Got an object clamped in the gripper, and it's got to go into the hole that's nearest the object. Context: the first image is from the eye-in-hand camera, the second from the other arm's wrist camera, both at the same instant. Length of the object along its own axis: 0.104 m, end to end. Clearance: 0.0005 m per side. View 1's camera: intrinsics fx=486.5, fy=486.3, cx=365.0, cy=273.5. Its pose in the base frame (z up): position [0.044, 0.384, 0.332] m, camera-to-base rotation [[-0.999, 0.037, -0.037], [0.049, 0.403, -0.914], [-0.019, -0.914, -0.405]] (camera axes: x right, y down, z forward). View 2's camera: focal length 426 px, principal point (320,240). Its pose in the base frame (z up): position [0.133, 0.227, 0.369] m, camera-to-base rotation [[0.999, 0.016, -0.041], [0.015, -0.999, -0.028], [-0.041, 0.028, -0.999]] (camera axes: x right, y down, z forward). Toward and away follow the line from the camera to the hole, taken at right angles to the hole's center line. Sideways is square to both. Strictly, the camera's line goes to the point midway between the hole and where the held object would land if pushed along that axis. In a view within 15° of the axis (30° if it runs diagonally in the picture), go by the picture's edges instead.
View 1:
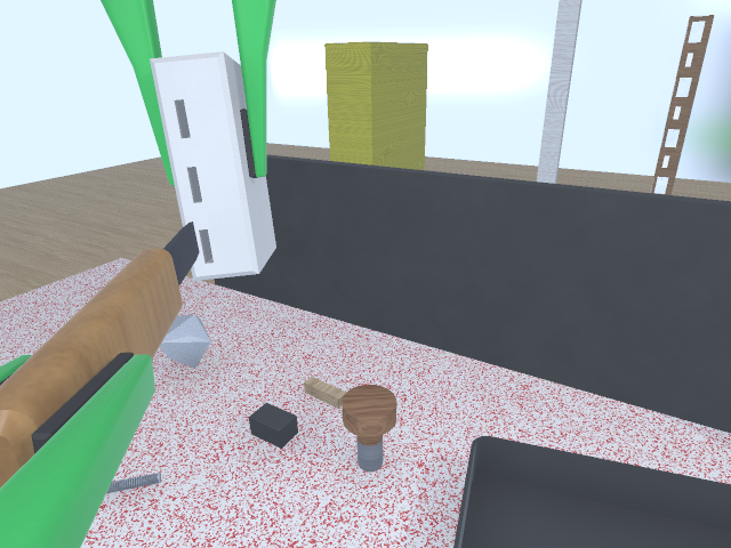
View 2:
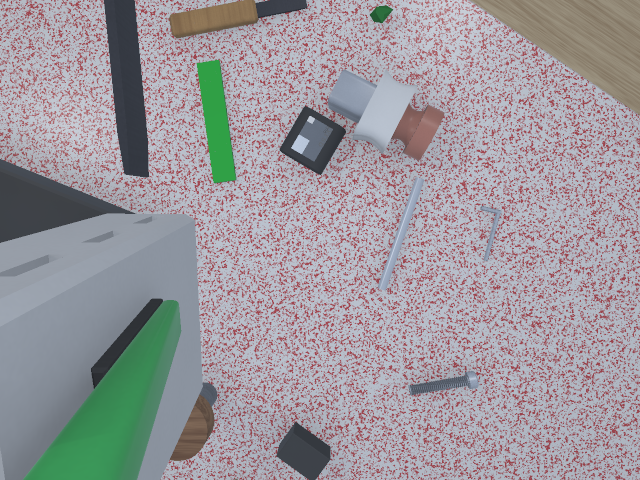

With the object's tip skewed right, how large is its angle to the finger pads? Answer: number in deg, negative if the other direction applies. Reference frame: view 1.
-4
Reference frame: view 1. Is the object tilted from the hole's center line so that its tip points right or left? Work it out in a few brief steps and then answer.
Tip at (194,237)
50 mm back along its center line: (147,299)
If it were straight, that would be at (126,278)
The difference has a component of 17.7 px right
At about 4.7 px/mm, that's 17.7 / 4.7 = 3.8 mm
Its rear end leans asin(3.8 / 50) = 4° that way, so its tip points left
Answer: left
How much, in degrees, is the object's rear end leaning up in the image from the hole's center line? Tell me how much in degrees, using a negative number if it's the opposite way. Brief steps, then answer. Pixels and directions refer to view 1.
Tip at (194,237)
50 mm back along its center line: (147,299)
If it were straight, that would be at (126,278)
The difference has a component of 21.0 px down in the image
At about 4.45 px/mm, that's 21.0 / 4.45 = 4.7 mm
Its rear end leans asin(4.7 / 50) = 5° that way, so its tip points up in the image
Answer: -5
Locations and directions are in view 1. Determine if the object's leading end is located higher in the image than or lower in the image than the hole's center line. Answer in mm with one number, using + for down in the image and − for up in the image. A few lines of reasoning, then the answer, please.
Tip at (194,237), hole at (206,246)
Gap along the axis ≈ 9.9 mm
Pushed straight in, it lands at (203,231)
Its miss has a component of 14.7 px up in the image
Scale that way ≈ 2.95 px/mm
Offset = 14.7 / 2.95 = 5.0 mm
Answer: -5.0
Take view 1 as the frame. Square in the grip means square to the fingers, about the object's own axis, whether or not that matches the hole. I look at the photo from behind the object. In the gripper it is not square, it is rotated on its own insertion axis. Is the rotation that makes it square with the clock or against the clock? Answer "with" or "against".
with
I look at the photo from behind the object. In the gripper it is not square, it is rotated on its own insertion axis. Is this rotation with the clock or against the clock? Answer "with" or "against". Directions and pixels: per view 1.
against
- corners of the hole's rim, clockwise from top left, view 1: (198,230), (207,229), (213,262), (205,263)
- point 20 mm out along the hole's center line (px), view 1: (188,259)
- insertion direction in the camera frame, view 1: [-0.05, -0.25, 0.97]
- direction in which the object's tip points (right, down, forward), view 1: [-0.12, -0.34, 0.93]
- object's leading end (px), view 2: (137,175)
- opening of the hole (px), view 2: (149,219)
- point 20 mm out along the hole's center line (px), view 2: (142,127)
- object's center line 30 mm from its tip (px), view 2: (122,26)
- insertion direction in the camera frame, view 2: [-0.01, 0.98, 0.19]
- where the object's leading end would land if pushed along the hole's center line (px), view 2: (140,222)
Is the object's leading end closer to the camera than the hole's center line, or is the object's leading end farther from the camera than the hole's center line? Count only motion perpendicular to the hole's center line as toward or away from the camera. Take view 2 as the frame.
closer
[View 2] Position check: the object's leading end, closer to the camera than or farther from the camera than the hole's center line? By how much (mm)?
closer, 4.7 mm
